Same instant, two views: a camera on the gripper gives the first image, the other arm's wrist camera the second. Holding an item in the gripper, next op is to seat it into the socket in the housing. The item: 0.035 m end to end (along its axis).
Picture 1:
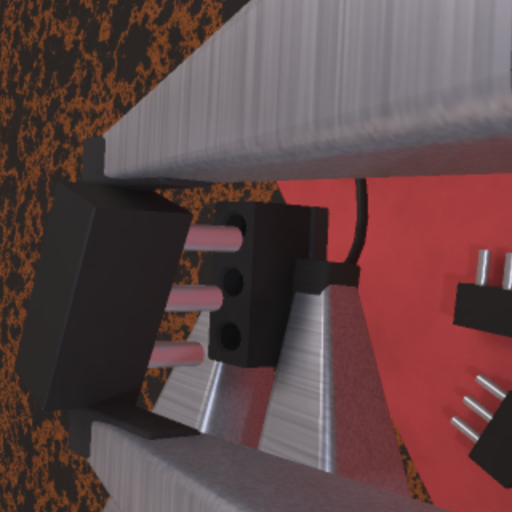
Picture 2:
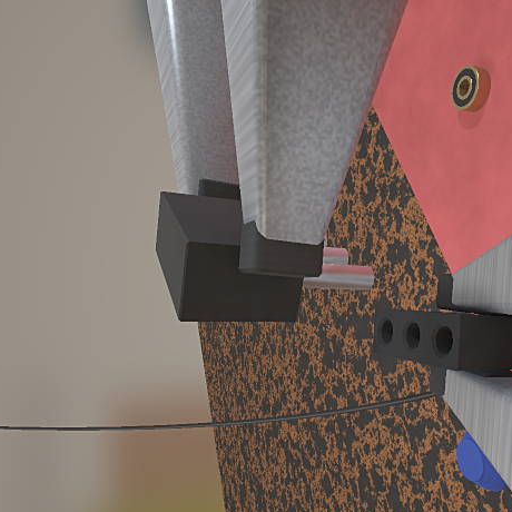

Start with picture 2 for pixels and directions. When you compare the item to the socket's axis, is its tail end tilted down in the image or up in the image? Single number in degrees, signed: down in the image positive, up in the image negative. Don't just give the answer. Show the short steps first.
Leading end at (343, 259)
30 mm back along its center line: (198, 249)
If it were straight, that would be at (199, 243)
The difference has a component of 5.7 px down in the image
At about 5.35 px/mm, that's 5.7 / 5.35 = 1.1 mm
Its tail end leans asin(1.1 / 30) = 2° that way, so its leading end points up in the image
Answer: 2
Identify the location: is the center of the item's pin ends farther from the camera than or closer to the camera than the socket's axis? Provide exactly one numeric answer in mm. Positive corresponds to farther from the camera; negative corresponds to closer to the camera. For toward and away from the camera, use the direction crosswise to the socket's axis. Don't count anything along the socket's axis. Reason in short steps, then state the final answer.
Picture 2: leading end at (343, 259), socket at (411, 335)
Picture 1: leading end at (214, 298), socket at (230, 282)
Let g be the gap along the axis, d the offset away from picture 2's camera, and s the offset downward in picture 2
s ≈ -16.1 mm
In picture 2 it looks 14.9 mm out along the axis: 0.83 g + 0.55 d + 0.04 s = 14.9
In picture 1 it looks 3.0 mm across the axis (down is positive): -1.0 d - 0.08 s = 3.0
Solving: g = 19.9 mm, d = -1.7 mm
Answer: -1.7
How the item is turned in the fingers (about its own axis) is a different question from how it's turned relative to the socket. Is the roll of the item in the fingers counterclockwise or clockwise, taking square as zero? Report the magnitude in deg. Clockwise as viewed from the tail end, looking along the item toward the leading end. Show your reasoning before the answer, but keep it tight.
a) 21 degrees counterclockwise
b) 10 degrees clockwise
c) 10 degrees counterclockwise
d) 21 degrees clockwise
Across its leading end, its midline runs from (341, 268) to (345, 249)
Square in the fingers, that would run from (343, 269) to (343, 249)
So it's rolled about 21° clockwise
Answer: d
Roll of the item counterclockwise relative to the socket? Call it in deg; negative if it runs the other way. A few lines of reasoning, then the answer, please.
Across its leading end, its midline runs from (341, 268) to (345, 249)
Matched to the socket, that would run from (343, 269) to (343, 249)
So it's rolled about 21° clockwise
Answer: -21
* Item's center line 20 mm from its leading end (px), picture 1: (125, 297)
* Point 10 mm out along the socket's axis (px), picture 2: (374, 334)
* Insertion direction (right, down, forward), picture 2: [0.87, 0.08, 0.49]
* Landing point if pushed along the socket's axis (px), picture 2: (419, 267)
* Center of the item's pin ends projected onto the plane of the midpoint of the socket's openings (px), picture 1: (289, 298)
